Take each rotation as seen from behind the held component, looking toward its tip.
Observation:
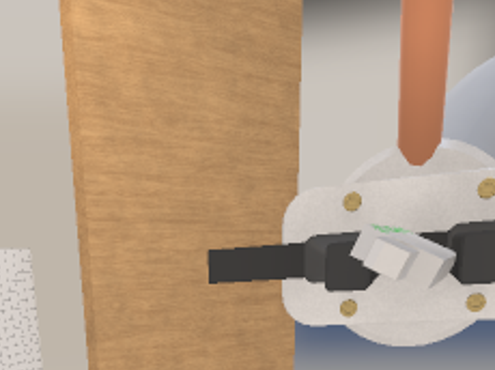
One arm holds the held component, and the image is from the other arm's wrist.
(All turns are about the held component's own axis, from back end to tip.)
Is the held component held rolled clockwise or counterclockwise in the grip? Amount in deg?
Counterclockwise, 27°
